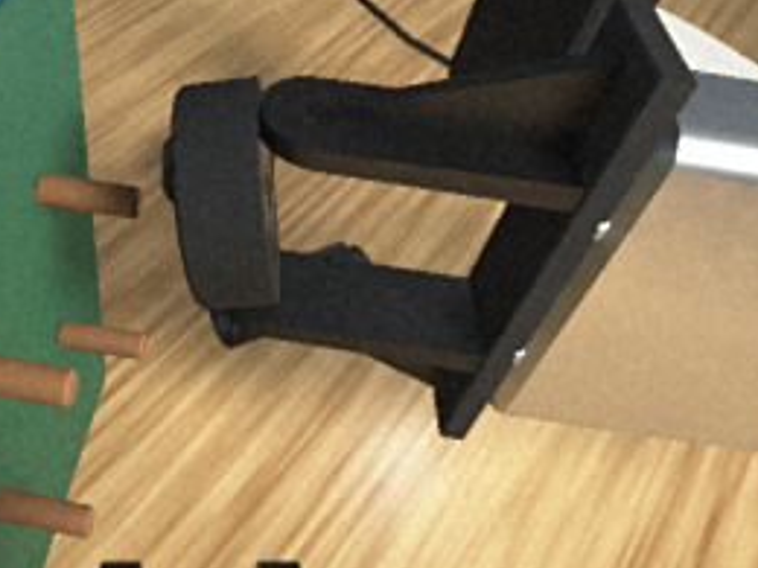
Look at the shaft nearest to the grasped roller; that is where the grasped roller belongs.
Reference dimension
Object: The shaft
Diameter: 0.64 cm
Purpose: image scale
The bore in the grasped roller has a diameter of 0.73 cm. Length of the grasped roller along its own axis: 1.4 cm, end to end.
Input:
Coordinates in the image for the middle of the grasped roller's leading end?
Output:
(191, 198)
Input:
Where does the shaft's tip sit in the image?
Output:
(139, 203)
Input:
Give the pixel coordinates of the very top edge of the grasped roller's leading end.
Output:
(182, 86)
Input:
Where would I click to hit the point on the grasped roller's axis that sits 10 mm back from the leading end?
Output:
(245, 193)
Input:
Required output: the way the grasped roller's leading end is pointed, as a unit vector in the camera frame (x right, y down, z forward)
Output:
[-0.98, 0.08, 0.17]
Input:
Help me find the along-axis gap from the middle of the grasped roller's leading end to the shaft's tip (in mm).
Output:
10.2 mm
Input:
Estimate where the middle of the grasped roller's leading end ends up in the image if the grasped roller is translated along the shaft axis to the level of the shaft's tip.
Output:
(139, 190)
